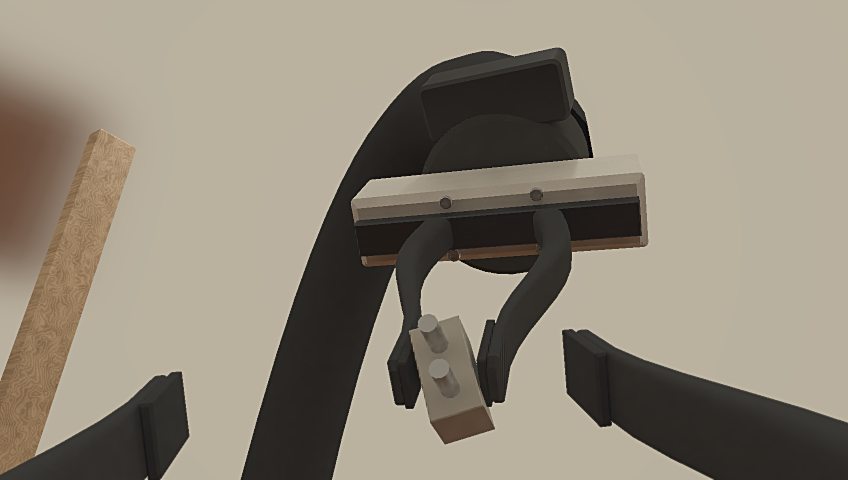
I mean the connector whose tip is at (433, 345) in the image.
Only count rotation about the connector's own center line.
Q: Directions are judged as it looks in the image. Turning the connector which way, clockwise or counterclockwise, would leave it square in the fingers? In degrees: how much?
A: 16° clockwise

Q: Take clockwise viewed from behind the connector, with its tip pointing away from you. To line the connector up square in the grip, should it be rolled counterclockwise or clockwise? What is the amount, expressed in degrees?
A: 16° counterclockwise

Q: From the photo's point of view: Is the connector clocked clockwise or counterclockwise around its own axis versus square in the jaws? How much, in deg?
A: 16° counterclockwise

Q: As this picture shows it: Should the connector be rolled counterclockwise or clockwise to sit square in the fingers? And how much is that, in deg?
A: 16° clockwise

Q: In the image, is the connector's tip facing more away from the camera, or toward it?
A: toward
